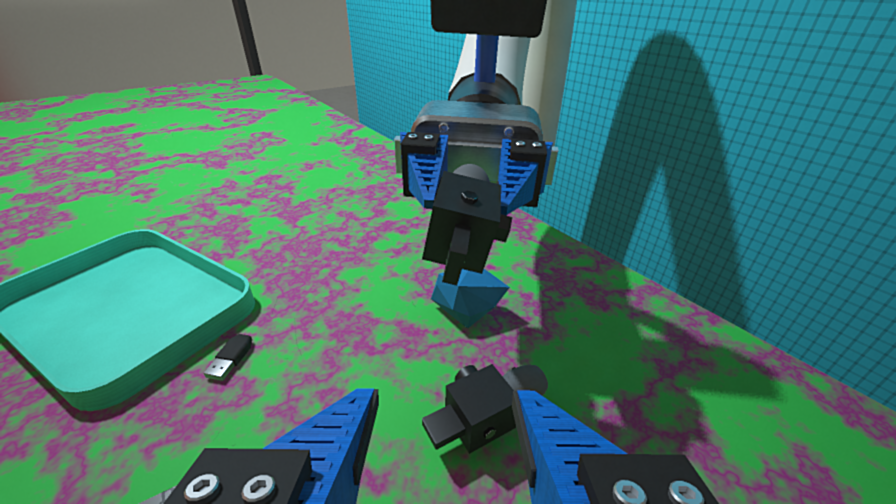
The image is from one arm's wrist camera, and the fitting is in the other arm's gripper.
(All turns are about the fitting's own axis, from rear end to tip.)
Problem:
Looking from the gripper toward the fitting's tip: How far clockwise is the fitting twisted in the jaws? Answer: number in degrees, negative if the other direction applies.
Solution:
-10

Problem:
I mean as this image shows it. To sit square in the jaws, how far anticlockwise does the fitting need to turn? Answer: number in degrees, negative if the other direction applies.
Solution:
10
